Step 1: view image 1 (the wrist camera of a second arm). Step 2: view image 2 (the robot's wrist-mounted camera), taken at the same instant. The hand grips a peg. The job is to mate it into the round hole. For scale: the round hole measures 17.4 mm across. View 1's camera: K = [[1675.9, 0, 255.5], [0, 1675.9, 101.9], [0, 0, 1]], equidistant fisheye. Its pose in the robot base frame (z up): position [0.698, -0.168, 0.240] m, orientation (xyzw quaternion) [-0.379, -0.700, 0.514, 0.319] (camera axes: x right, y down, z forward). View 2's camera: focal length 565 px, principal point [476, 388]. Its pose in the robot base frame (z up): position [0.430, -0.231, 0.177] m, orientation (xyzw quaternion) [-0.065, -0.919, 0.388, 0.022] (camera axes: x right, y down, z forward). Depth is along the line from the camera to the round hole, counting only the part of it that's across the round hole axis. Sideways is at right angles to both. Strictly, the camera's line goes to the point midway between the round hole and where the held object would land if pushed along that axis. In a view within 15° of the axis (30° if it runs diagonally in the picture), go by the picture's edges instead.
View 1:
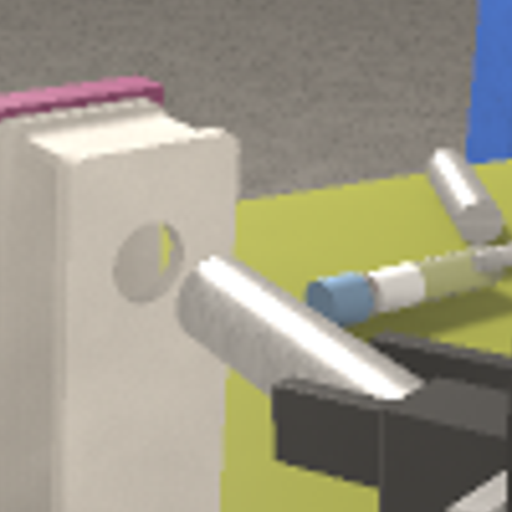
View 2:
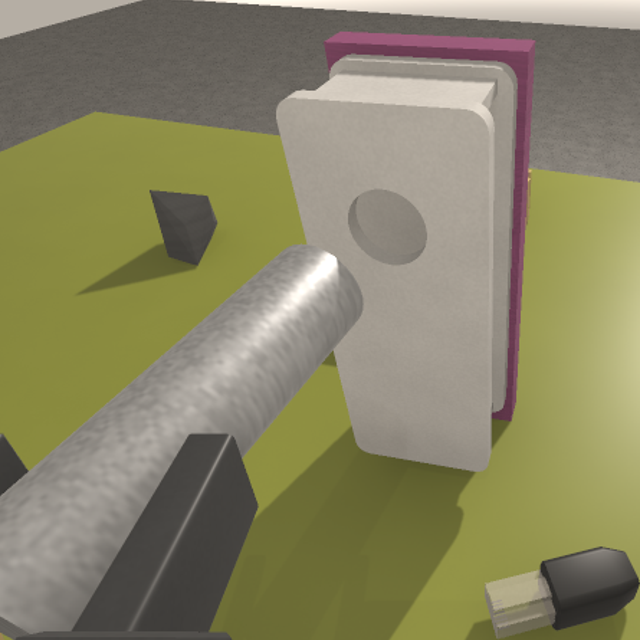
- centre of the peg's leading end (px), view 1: [216, 299]
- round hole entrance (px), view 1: [149, 263]
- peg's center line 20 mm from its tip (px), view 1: [271, 338]
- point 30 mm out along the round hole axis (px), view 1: [241, 313]
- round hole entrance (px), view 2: [387, 229]
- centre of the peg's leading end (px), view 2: [319, 288]
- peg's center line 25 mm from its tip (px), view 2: [229, 380]
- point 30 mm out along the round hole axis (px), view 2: [330, 312]
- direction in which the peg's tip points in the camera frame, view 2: [0.35, -0.66, 0.66]
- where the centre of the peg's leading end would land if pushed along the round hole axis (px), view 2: [371, 218]
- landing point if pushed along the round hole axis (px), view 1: [136, 256]
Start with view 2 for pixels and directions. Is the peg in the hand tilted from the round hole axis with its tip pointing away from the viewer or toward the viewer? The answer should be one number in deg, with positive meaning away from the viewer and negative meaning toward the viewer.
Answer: -5
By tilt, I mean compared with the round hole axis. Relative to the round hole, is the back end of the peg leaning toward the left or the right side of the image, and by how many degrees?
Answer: Toward the left side, 6 degrees
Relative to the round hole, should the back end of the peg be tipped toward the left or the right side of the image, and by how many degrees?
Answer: Toward the right side, 6 degrees
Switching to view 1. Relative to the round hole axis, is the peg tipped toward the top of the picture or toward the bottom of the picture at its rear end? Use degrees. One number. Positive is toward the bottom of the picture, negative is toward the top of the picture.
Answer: 5
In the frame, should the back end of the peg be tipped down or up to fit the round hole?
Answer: up
